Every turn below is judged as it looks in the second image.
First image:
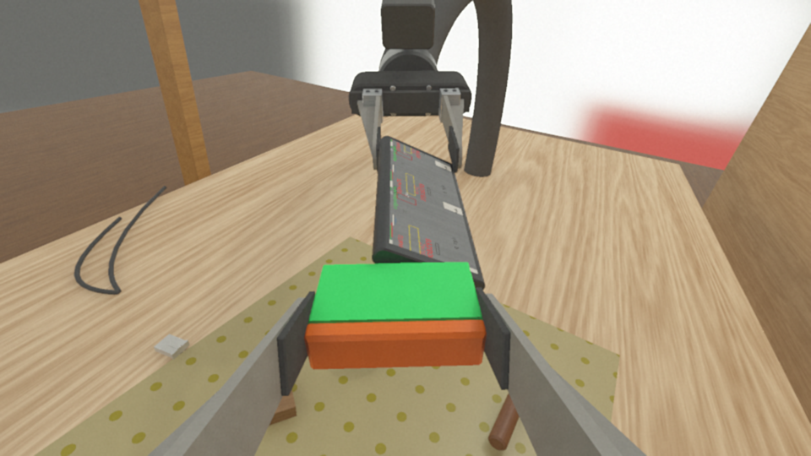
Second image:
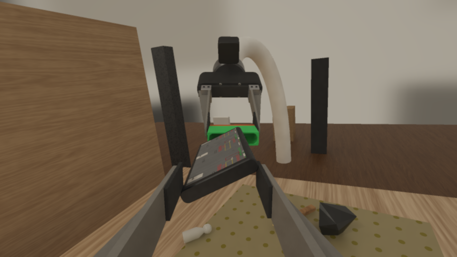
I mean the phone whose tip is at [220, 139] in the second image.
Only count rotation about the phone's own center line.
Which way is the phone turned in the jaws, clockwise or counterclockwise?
counterclockwise
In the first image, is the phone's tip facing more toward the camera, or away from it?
toward
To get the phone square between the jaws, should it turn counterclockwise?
no
